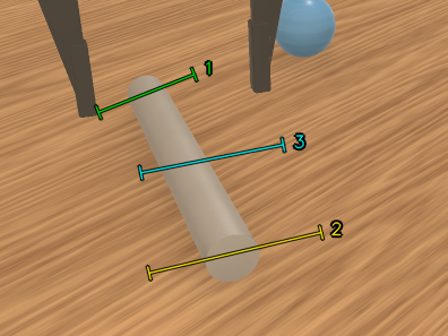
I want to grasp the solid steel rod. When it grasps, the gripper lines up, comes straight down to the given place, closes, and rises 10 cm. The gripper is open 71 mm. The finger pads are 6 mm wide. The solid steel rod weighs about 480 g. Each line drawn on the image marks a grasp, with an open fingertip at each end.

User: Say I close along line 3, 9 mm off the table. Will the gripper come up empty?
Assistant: No
